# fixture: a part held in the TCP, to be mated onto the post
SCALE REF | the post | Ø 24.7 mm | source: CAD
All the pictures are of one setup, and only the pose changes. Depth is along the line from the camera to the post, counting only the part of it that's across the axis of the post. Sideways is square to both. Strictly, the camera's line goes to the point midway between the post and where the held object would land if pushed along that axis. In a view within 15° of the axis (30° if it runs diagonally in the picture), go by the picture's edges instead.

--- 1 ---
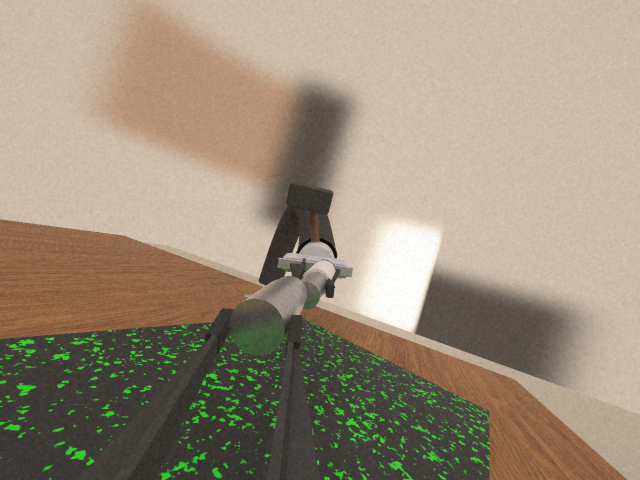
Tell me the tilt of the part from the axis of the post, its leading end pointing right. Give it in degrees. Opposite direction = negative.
0.1
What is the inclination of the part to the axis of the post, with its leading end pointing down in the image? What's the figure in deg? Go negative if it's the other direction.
-0.5

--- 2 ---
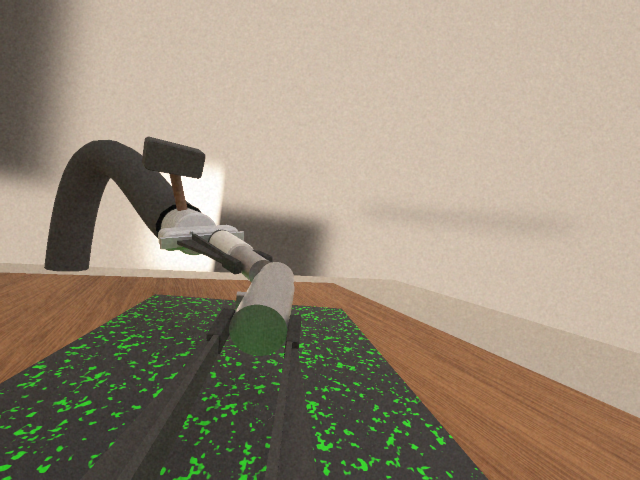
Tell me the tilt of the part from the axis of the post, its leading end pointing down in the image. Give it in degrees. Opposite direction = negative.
-23.1
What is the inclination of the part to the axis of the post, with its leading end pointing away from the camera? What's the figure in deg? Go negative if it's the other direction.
25.7

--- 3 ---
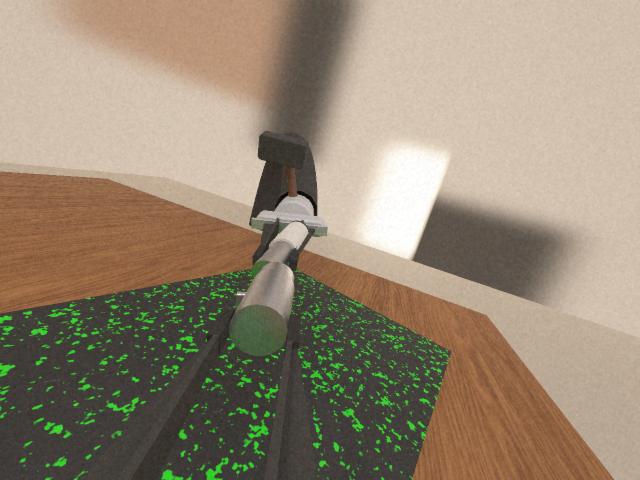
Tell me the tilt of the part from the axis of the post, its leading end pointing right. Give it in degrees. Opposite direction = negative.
-5.7
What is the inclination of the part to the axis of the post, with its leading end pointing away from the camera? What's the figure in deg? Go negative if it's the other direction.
8.4

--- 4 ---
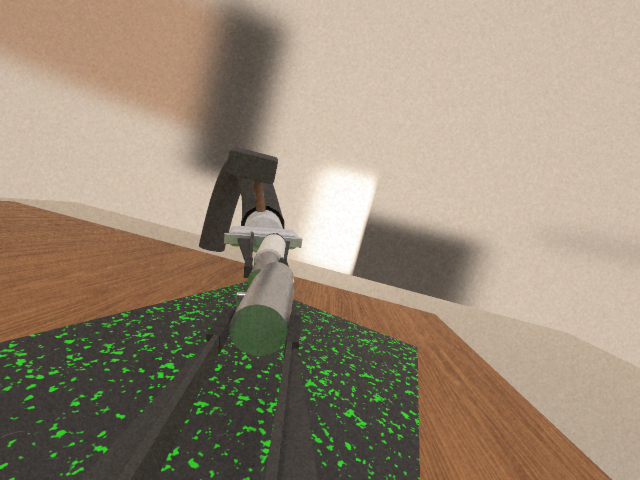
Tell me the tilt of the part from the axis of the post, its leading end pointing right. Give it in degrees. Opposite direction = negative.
3.1
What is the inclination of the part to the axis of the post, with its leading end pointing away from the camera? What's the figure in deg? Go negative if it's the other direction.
-1.9

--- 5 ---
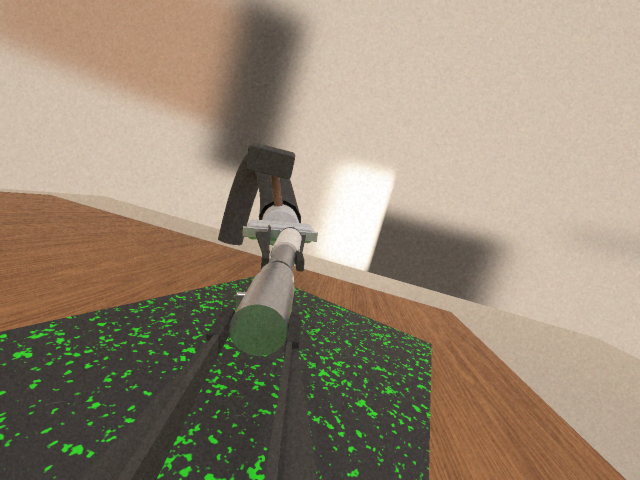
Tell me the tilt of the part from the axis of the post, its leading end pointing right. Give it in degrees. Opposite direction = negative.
0.0
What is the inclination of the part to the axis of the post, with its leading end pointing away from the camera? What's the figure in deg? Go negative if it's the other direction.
0.0

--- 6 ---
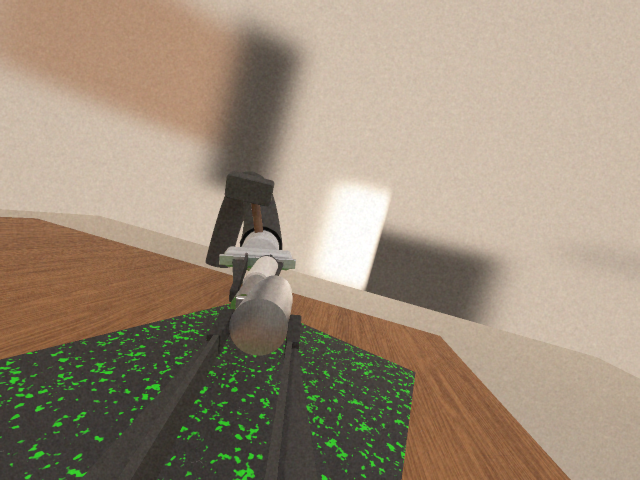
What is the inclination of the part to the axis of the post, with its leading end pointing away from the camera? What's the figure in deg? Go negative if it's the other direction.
6.9

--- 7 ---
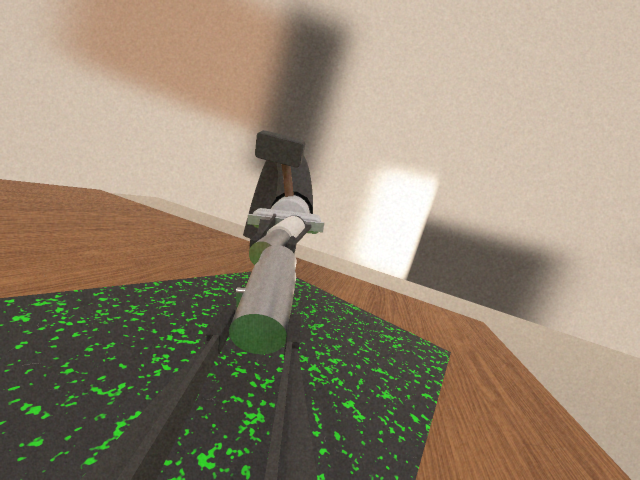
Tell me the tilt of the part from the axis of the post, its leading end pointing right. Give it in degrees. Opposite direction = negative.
-5.5
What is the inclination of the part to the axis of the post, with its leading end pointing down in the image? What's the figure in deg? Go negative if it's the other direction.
-15.8

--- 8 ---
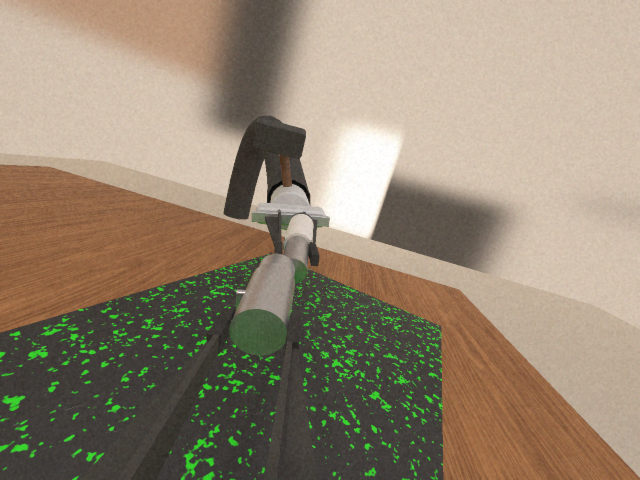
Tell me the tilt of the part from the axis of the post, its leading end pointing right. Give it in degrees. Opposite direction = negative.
0.0
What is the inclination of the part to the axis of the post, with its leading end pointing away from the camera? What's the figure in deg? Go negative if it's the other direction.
0.0
